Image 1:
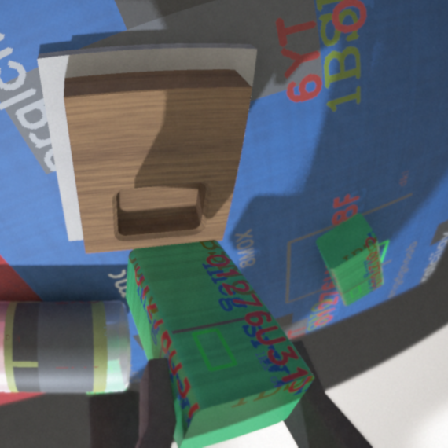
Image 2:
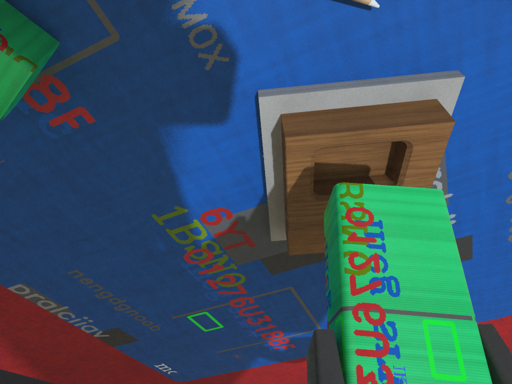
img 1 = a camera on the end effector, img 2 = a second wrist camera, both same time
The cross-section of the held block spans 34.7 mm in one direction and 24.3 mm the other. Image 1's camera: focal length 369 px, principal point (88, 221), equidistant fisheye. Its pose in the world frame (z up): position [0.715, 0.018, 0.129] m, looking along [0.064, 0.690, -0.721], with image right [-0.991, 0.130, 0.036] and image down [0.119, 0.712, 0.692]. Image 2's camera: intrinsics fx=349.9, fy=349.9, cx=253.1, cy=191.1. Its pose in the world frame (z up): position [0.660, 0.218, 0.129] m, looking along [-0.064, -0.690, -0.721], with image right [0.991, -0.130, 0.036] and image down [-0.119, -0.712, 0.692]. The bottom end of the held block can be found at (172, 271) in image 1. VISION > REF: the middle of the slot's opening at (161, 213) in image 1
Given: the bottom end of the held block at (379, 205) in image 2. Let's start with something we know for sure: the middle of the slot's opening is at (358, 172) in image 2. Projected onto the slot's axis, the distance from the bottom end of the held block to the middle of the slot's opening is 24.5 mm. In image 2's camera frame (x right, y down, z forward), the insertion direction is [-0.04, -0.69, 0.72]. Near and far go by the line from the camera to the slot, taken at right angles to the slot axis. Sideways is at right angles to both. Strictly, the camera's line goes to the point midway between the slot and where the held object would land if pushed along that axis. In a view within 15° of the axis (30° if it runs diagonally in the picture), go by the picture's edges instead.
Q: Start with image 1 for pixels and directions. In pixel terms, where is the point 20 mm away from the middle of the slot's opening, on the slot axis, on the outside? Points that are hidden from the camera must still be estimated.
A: (171, 250)

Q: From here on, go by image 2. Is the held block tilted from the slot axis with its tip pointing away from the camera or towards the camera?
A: Towards

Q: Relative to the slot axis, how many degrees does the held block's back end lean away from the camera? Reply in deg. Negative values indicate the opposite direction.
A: 8.7

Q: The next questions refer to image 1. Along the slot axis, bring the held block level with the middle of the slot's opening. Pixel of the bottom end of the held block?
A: (161, 224)

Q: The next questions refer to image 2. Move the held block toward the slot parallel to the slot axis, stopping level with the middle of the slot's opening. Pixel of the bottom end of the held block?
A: (360, 160)

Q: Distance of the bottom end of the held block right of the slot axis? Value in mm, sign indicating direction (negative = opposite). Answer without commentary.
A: 2

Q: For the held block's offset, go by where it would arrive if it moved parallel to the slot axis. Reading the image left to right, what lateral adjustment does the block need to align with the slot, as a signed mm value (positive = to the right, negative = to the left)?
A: -2 mm

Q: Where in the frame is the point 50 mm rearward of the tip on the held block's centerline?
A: (400, 366)

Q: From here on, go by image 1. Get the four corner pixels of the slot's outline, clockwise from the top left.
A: (116, 192), (208, 185), (200, 231), (118, 239)

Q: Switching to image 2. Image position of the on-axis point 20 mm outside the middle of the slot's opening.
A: (372, 208)

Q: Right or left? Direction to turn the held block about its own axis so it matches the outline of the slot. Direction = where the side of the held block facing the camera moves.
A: Left

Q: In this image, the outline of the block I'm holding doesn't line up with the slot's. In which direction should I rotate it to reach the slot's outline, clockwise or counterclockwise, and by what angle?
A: Counterclockwise, 5.8°.

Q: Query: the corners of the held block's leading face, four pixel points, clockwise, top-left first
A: (335, 181), (446, 189), (416, 225), (322, 218)

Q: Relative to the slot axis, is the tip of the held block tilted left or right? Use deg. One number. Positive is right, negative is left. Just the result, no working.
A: 12.0

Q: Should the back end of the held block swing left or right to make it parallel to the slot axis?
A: Right

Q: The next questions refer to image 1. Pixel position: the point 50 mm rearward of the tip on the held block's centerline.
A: (228, 379)

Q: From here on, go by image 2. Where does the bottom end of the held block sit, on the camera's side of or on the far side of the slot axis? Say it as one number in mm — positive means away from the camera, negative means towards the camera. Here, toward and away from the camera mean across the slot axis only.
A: -6

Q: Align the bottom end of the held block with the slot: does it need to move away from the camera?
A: Yes
